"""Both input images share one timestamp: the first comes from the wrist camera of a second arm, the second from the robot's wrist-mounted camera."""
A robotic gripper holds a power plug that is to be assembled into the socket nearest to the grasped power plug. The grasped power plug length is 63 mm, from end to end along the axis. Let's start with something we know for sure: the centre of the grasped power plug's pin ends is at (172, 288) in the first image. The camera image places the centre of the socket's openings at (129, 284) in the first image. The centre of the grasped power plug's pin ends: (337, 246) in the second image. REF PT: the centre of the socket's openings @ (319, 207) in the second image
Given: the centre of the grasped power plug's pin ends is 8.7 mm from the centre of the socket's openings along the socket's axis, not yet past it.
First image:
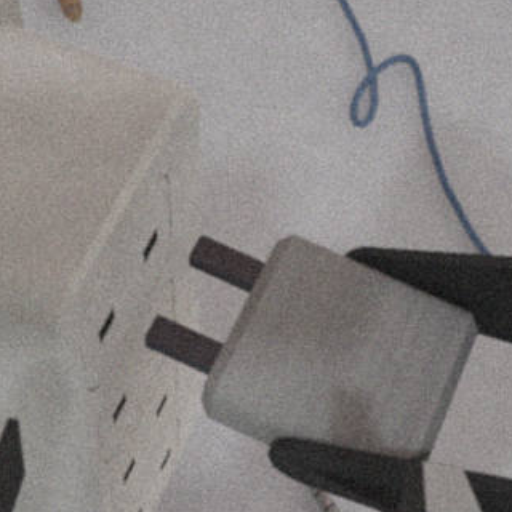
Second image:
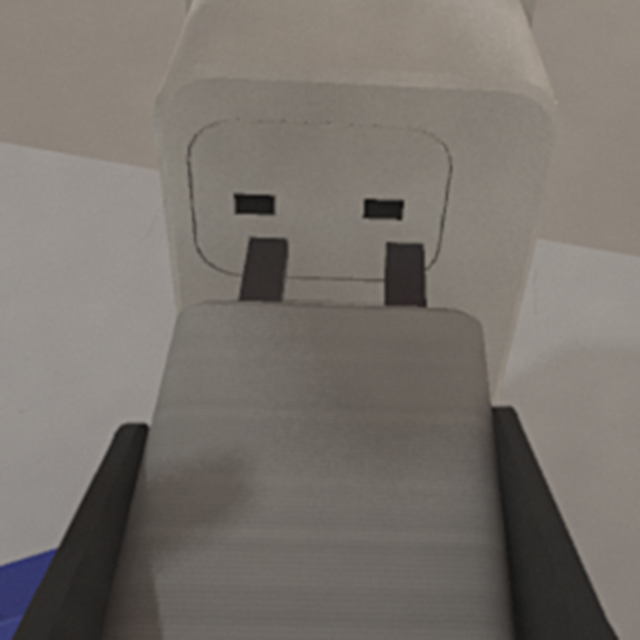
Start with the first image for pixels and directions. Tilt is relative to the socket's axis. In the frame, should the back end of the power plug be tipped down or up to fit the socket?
up

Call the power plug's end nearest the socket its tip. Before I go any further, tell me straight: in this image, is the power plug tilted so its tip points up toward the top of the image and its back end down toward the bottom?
Yes

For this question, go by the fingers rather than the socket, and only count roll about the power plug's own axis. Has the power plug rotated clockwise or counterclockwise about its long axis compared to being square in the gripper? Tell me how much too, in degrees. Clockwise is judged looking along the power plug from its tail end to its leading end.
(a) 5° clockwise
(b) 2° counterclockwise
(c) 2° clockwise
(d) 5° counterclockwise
c

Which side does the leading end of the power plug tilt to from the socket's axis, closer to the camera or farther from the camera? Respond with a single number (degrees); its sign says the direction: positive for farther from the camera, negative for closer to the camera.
-4

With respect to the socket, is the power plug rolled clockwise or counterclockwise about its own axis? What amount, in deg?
1° counterclockwise

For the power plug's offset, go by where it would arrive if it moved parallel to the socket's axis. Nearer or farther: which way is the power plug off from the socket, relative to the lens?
Farther

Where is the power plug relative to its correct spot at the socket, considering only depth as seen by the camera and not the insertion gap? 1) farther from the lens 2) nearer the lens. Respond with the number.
1

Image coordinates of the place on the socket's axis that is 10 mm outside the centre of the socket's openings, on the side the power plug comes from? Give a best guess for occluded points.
(171, 300)

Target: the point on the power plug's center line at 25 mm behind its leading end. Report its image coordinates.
(278, 336)

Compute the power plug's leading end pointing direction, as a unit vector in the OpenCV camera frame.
[-0.91, -0.42, 0.06]

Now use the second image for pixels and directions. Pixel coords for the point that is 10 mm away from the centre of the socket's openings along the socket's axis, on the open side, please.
(316, 247)

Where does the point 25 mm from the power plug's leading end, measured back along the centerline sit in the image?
(328, 380)

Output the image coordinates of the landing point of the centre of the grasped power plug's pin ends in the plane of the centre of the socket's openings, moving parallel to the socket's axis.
(338, 211)

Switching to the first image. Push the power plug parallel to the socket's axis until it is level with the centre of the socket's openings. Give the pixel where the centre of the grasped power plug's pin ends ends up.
(135, 274)

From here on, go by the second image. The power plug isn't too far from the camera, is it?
Yes, it is.

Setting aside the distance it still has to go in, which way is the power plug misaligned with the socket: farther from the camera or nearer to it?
Farther
